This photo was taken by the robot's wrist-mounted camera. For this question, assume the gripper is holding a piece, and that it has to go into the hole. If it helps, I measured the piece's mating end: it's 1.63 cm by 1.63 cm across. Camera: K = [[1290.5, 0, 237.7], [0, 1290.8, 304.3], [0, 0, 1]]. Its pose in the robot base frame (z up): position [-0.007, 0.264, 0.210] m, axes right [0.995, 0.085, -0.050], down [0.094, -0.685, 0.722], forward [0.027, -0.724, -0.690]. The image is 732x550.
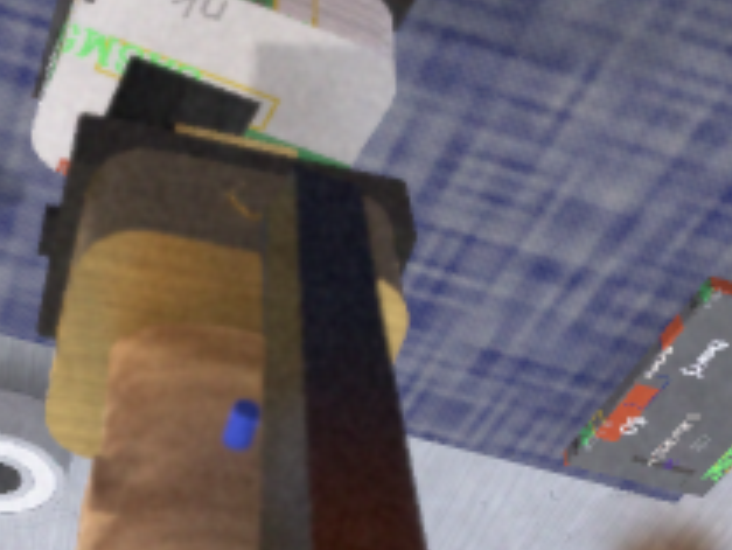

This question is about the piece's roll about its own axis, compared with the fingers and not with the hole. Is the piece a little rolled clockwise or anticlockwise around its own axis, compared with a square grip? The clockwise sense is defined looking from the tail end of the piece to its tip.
anticlockwise
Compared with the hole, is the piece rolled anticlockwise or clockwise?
anticlockwise
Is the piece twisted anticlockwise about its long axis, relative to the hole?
yes
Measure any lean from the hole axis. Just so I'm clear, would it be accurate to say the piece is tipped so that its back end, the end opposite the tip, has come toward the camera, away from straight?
Yes
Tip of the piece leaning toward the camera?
No
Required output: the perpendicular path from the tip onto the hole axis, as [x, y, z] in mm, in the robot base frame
[-7.6, 0.4, 0.0]
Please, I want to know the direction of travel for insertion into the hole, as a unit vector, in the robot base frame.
[0.00, 0.00, -1.00]
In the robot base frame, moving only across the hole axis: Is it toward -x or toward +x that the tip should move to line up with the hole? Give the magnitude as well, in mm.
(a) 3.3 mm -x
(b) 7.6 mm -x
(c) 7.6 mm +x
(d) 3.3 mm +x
b
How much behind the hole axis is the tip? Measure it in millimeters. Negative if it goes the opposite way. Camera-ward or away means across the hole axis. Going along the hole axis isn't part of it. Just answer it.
0.2
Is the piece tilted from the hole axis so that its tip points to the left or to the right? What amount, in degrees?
left, 2°
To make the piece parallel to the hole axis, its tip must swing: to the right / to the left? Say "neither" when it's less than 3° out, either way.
neither
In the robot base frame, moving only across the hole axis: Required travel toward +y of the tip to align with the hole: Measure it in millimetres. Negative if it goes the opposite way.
0.4
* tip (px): (222, 184)
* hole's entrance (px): (172, 129)
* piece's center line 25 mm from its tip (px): (221, 297)
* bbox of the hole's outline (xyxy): [90, 57, 258, 194]
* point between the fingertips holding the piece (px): (228, 326)
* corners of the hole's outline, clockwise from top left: (132, 57), (258, 103), (208, 194), (90, 153)
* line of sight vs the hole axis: 39°
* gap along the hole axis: 10.2 mm
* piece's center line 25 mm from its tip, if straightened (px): (210, 319)
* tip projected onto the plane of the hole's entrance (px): (226, 136)
